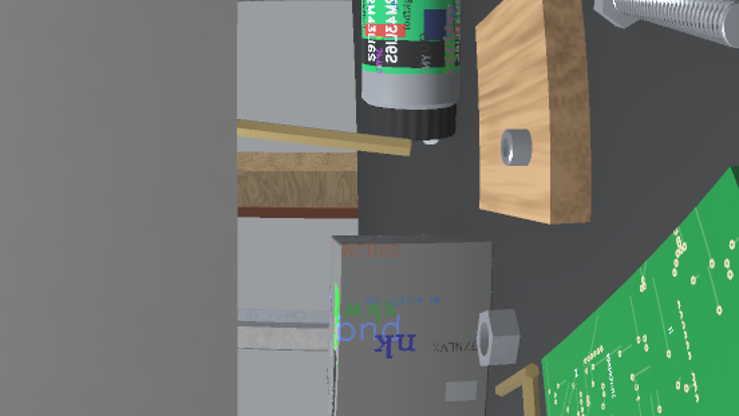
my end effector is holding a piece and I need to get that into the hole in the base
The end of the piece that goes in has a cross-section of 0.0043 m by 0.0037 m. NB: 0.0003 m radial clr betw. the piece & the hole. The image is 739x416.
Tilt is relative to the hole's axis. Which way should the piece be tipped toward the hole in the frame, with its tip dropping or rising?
rising

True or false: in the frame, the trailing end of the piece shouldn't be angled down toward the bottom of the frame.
False
